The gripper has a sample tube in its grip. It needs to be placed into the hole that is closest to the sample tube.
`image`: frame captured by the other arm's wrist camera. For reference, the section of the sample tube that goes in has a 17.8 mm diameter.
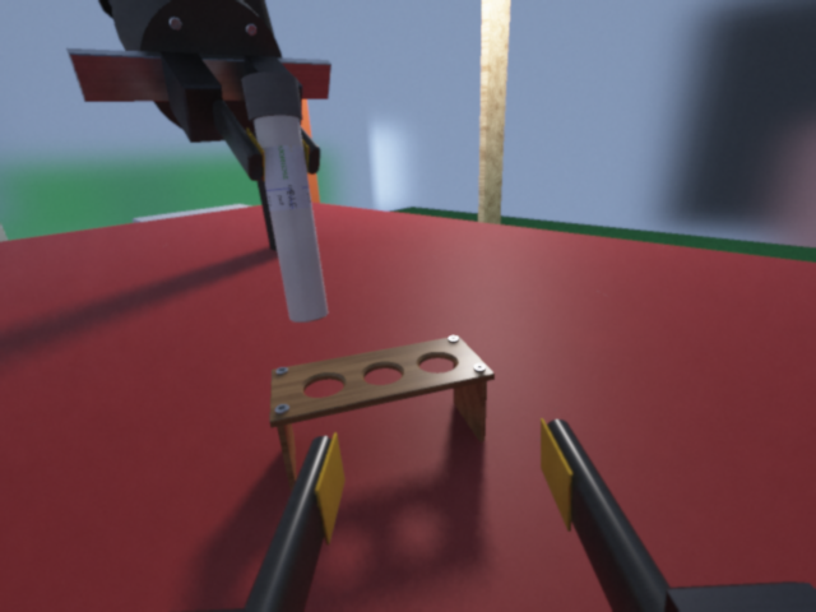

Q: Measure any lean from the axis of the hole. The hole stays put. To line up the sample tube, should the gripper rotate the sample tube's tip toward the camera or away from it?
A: Rotate the tip 7° away from the camera.
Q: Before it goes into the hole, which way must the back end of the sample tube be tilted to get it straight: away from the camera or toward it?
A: The back end must be tilted 7° toward the camera.
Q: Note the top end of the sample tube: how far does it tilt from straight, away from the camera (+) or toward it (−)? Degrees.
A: 7°
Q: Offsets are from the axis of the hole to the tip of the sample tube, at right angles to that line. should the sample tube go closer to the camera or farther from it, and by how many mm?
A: closer to the camera, 5.2 mm
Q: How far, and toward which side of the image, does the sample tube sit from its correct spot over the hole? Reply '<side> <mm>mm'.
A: left 1.8mm
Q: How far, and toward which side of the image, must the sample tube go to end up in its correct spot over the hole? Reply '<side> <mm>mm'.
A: right 1.8mm
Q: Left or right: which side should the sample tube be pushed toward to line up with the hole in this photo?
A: right
